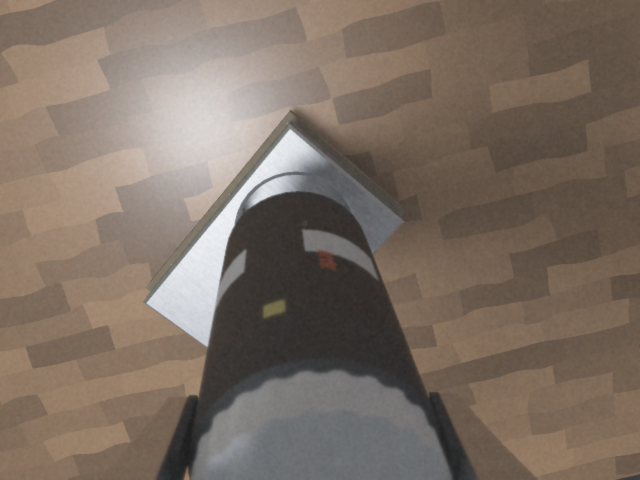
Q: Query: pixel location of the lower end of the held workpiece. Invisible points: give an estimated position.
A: (297, 257)
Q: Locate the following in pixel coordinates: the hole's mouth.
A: (296, 233)
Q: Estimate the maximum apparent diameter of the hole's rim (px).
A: 117 px
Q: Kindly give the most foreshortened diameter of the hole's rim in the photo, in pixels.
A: 111 px
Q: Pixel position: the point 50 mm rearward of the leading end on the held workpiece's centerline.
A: (303, 322)
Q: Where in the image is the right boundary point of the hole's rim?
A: (354, 235)
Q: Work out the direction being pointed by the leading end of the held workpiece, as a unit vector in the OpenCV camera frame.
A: [-0.08, -0.39, 0.92]
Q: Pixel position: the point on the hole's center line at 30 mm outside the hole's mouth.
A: (295, 251)
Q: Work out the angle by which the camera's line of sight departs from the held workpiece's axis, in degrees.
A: 25°
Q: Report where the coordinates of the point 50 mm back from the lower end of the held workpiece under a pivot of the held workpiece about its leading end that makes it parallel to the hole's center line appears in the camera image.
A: (295, 307)
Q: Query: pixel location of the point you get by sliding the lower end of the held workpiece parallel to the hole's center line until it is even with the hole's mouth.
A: (298, 218)
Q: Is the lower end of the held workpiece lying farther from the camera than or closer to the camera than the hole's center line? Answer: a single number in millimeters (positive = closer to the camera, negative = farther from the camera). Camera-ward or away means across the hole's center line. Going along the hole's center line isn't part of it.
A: 8.1
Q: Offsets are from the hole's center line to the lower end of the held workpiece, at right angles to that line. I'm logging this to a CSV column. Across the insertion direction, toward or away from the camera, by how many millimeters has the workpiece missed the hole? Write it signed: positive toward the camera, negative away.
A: 8.1
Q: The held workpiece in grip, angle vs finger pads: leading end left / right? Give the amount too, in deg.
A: Left, 3°
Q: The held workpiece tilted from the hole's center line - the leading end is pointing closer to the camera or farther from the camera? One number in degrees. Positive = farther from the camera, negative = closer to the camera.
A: -6
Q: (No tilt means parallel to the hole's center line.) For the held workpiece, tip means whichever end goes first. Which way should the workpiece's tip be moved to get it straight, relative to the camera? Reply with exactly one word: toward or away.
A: away
